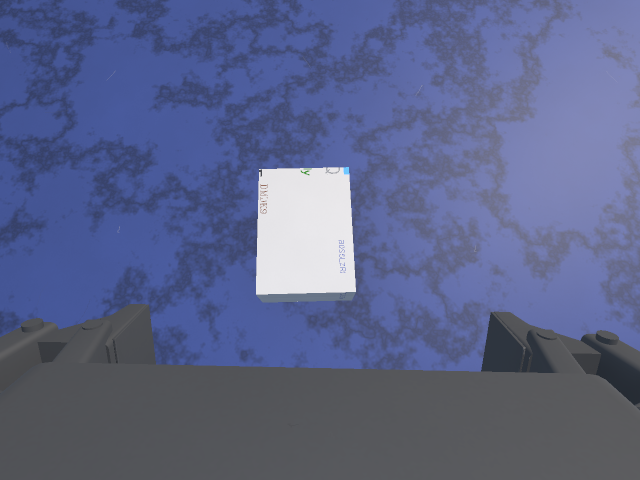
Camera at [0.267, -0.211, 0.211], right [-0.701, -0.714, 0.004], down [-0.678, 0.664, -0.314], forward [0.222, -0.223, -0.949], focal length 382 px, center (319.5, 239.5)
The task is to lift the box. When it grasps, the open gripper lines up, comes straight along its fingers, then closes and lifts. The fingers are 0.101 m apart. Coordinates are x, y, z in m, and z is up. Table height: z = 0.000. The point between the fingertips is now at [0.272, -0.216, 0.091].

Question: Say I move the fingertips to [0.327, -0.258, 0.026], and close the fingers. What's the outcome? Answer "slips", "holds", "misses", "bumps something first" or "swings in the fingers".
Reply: holds

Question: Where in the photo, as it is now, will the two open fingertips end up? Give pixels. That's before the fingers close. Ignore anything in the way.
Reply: [205, 210] and [398, 214]
